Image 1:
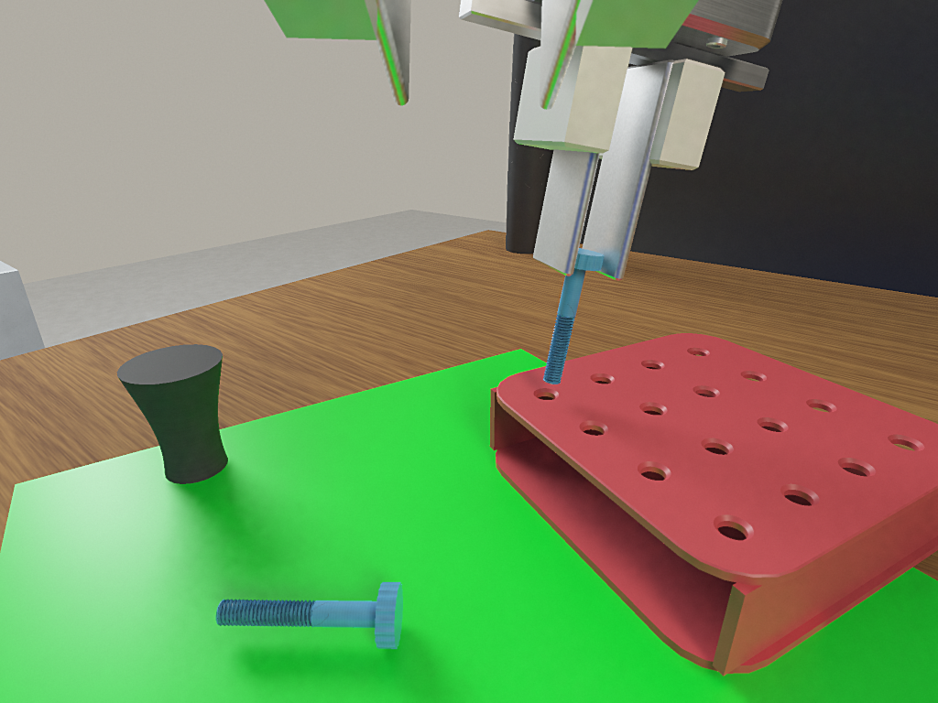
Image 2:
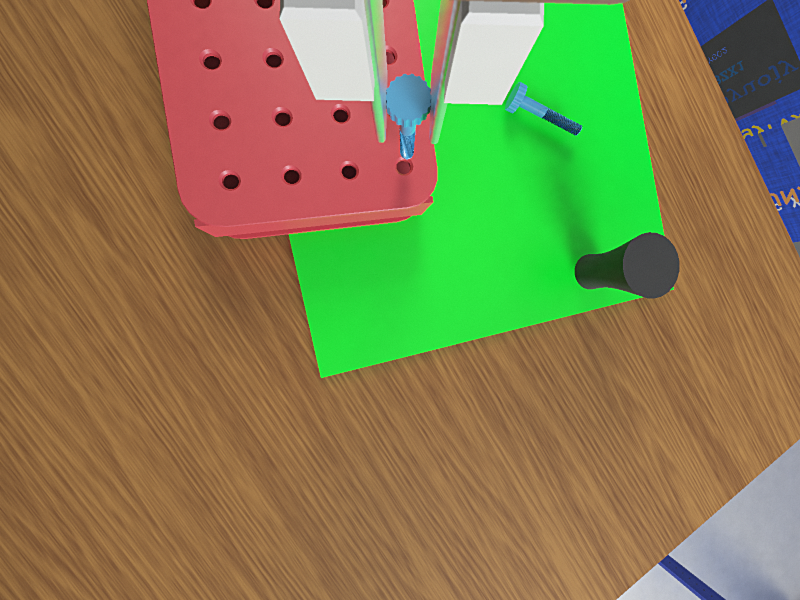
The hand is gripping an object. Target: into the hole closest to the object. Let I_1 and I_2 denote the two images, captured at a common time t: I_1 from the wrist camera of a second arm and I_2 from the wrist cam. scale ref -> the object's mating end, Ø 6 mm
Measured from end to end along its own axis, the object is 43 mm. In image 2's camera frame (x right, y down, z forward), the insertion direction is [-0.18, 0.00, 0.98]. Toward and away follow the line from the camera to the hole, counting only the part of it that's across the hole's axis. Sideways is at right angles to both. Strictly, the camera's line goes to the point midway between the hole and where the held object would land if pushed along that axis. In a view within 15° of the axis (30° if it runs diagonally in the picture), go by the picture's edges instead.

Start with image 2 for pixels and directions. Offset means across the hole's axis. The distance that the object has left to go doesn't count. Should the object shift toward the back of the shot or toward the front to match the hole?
Toward the front
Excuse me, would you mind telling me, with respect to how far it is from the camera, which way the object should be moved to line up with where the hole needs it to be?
Nearer the camera
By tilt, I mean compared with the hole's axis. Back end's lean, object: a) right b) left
b
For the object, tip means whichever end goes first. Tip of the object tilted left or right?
Right
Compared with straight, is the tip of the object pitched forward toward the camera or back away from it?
The tip is pitched back away from the camera.
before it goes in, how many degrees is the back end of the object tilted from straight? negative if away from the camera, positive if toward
+6°
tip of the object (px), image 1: [551, 381]
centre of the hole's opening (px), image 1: [546, 394]
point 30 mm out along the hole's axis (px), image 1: [551, 310]
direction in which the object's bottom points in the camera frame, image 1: [-0.15, 0.93, 0.32]
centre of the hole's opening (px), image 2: [403, 166]
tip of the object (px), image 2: [406, 152]
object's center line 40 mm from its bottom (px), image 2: [408, 102]
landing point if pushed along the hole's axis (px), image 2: [404, 158]
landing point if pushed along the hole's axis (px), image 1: [550, 398]
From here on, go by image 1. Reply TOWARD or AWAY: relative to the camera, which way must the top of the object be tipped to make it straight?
TOWARD
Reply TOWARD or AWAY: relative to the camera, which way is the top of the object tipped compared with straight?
AWAY
